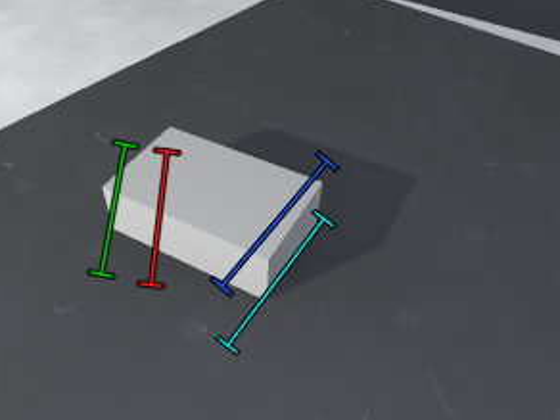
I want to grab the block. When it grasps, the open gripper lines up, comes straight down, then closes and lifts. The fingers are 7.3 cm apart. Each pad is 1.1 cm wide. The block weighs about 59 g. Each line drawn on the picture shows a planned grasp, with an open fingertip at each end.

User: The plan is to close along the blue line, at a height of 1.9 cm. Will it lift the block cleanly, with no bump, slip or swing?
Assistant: Yes.
